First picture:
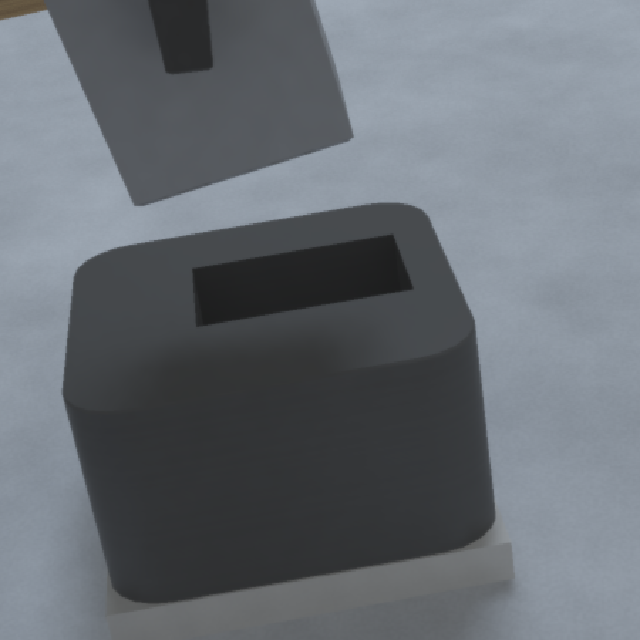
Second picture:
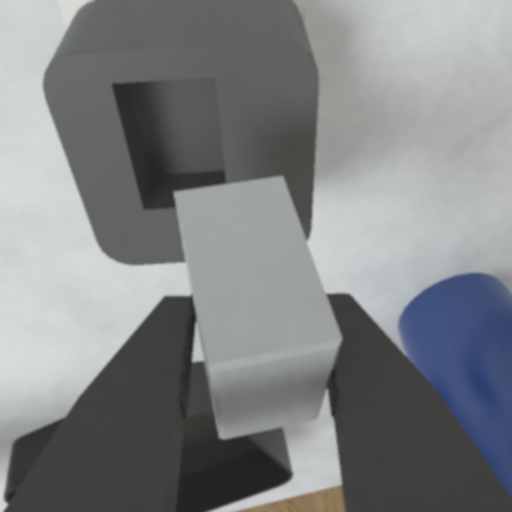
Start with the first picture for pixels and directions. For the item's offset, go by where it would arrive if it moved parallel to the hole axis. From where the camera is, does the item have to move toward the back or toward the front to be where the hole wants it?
back

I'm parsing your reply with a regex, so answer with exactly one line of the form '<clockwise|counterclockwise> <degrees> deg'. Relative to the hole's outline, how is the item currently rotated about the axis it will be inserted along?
clockwise 2 deg

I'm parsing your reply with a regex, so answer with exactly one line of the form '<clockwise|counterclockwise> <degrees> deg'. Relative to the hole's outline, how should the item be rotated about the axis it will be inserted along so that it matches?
counterclockwise 2 deg

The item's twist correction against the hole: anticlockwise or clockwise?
The twist correction is anticlockwise.

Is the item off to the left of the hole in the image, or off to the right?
It's off to the left.

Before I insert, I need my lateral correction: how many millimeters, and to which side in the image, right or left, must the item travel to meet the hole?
6.3 mm, right

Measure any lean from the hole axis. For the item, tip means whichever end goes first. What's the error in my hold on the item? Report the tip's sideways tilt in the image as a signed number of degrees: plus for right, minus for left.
9°

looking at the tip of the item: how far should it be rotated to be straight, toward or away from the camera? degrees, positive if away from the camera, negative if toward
-10°

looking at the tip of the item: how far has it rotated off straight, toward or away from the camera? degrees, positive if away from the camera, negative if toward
+10°
